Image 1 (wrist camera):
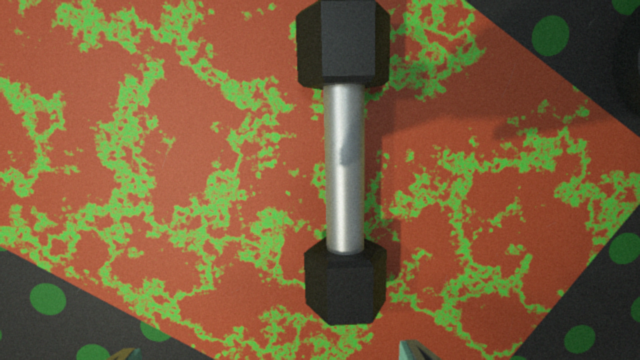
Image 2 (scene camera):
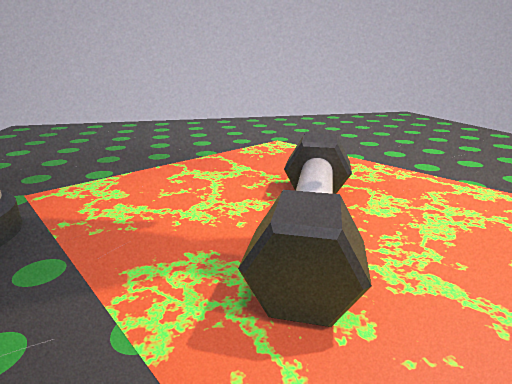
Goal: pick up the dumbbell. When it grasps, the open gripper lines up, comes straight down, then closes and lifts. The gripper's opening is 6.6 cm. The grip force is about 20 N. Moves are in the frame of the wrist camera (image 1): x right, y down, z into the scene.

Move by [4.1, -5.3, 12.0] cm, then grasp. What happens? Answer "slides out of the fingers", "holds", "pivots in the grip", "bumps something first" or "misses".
holds

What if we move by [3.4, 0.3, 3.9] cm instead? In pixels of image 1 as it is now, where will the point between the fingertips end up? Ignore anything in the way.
[376, 306]
